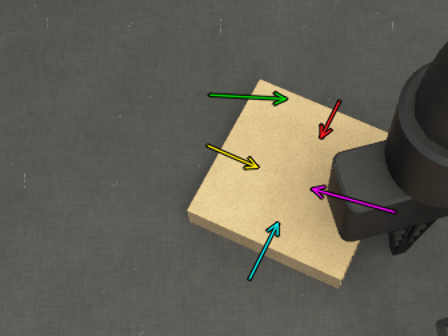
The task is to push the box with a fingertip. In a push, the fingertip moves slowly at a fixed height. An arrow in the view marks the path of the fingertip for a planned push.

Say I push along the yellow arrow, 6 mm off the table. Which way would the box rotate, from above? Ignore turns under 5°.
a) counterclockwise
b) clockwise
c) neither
c
